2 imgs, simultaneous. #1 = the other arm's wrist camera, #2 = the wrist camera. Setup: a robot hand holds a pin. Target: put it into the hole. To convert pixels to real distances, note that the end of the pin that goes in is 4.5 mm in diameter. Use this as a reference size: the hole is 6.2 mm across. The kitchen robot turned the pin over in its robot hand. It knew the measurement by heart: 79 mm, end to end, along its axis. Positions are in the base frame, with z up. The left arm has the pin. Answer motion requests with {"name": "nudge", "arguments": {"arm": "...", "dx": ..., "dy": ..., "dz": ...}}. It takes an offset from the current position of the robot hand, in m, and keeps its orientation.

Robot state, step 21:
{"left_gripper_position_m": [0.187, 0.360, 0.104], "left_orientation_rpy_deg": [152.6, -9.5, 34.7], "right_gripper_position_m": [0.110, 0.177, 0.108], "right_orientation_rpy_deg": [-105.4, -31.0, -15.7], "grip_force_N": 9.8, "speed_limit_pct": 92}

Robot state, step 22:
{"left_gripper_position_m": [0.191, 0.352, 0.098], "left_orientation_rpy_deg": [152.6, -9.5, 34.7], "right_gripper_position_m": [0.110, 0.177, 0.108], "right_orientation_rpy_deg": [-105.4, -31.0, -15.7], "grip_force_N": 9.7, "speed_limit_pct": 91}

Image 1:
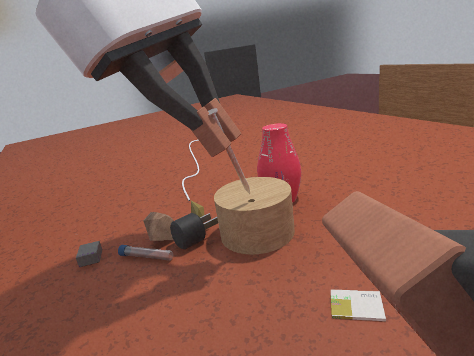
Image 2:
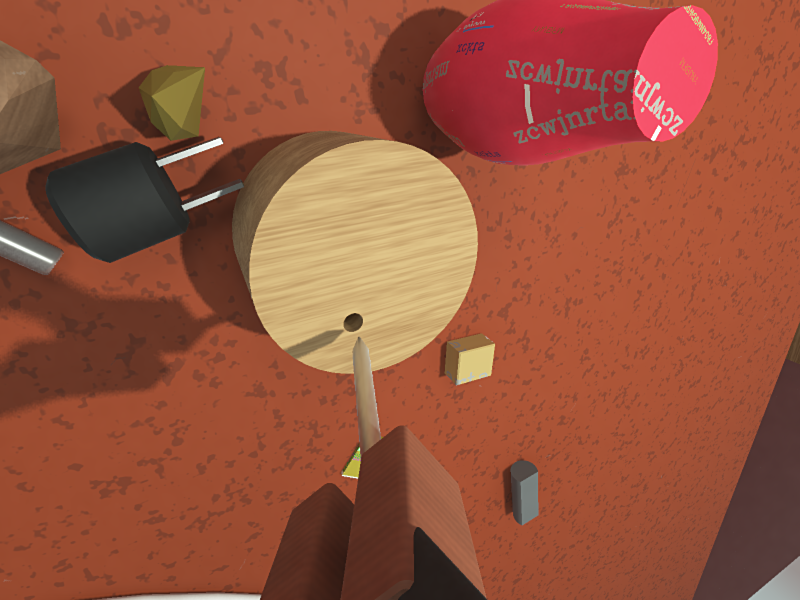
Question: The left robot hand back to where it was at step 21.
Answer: {"name": "nudge", "arguments": {"arm": "left", "dx": -0.004, "dy": 0.008, "dz": 0.006}}
